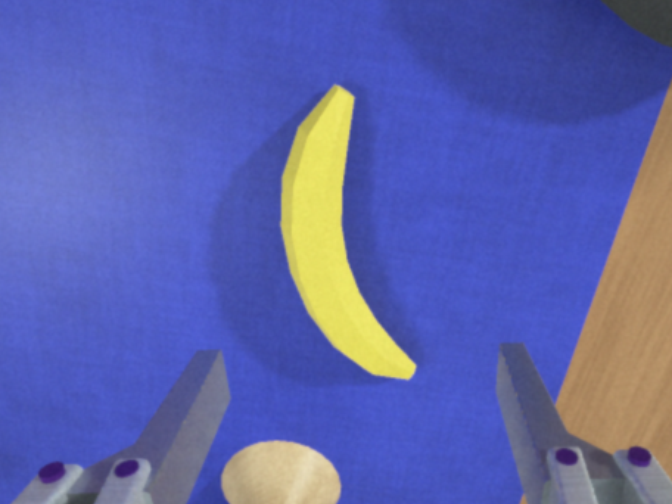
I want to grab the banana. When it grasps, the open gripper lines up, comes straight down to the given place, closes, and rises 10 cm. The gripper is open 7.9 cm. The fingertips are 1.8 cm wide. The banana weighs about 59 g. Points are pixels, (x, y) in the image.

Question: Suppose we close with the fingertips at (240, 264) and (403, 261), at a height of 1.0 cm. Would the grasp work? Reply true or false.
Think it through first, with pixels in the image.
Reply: Way in: clear.
The fingers overlap it by 1.5 cm from their tips.
Width at the pads: 3.1 cm
Once gripped, the pads press on it about 5° from head-on.
Weight: about 59 g
Center of mass: (333, 262), 0.7 cm horizontally from the middle of where it's gripped
The pads can hold that.
Answer: true
